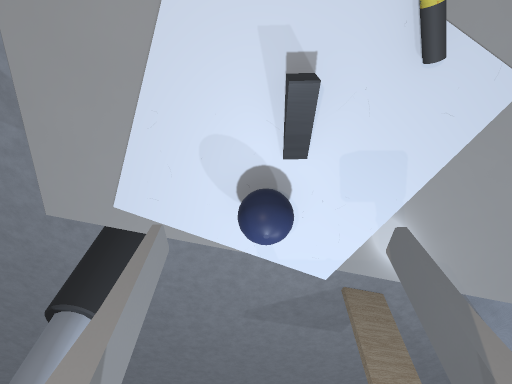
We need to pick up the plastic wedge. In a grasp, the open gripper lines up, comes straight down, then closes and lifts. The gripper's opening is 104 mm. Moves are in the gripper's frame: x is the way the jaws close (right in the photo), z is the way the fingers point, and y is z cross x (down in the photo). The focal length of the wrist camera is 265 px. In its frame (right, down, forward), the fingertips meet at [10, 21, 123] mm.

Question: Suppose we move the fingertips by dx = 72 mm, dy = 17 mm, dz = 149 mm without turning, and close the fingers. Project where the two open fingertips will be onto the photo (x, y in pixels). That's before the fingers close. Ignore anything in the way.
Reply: [289, 139] and [397, 140]

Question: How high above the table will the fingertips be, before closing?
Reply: 8 mm

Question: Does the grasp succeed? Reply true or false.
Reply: false
